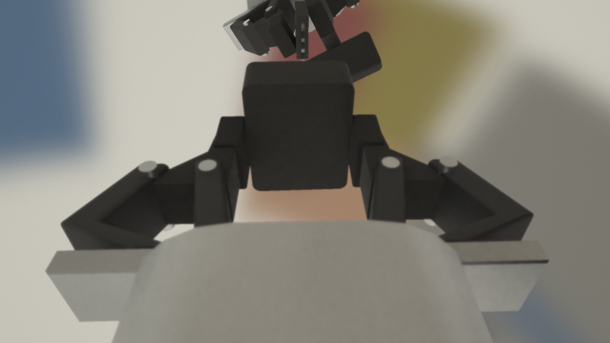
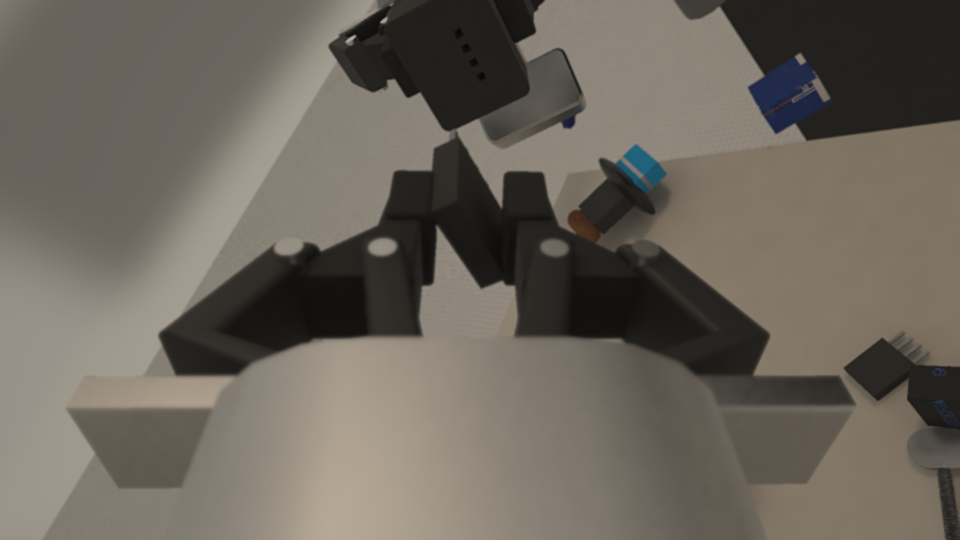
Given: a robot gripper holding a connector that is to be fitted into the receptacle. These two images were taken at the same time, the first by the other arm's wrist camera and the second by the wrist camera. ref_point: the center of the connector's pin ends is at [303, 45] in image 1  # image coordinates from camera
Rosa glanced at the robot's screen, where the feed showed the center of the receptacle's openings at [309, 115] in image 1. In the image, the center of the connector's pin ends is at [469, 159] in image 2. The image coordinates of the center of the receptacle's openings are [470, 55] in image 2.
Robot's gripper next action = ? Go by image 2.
It's lined up and straight, so slide it straight in.

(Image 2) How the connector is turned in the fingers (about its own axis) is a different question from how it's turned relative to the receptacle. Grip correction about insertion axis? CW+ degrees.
+28°

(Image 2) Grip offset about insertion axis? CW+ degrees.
-28°

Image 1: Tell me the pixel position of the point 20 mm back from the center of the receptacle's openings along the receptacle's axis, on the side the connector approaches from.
[306, 88]

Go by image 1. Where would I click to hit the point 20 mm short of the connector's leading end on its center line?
[301, 30]

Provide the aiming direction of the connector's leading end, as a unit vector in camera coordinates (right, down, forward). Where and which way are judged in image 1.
[0.05, 0.63, -0.77]

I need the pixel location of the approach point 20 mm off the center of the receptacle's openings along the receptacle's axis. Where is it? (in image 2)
[470, 82]

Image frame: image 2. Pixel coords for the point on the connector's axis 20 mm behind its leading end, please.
[469, 208]

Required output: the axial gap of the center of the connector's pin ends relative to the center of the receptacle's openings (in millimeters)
64.1 mm

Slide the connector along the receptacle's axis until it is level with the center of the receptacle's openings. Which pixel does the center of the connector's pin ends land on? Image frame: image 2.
[470, 54]

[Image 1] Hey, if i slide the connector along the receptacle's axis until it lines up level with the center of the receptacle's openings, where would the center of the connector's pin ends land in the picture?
[309, 116]
